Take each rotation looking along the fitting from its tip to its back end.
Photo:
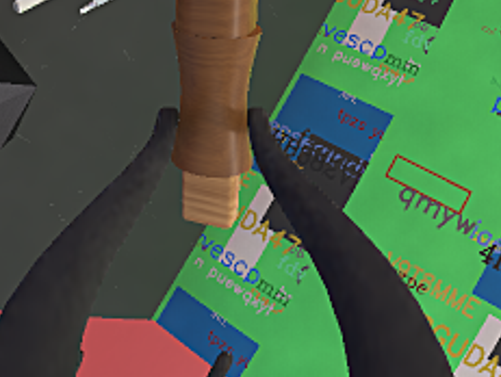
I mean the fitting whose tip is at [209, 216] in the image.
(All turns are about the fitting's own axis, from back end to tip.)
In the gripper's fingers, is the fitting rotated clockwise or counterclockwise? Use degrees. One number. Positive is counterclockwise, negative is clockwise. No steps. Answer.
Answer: 19.9
